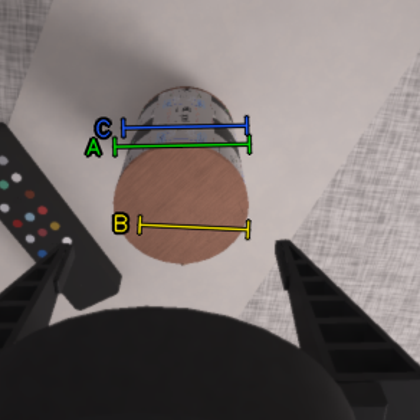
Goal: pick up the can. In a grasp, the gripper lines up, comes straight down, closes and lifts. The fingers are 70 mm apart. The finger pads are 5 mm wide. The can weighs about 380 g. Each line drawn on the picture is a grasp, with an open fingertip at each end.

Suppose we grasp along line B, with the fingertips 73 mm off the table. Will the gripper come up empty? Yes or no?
Yes
